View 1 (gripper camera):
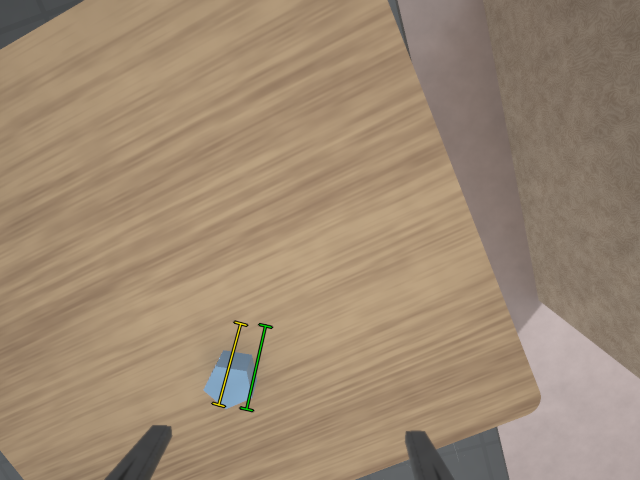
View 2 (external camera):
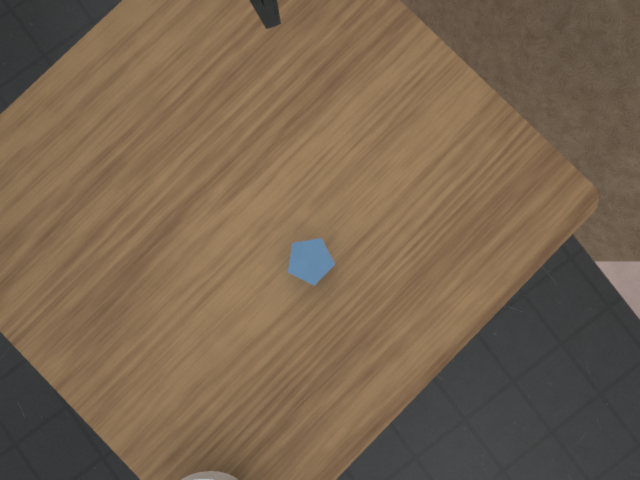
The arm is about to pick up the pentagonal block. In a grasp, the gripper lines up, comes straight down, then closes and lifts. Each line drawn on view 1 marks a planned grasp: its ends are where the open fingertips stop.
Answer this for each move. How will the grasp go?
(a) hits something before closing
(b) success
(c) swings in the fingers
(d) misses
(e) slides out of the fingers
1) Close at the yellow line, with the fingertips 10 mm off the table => b
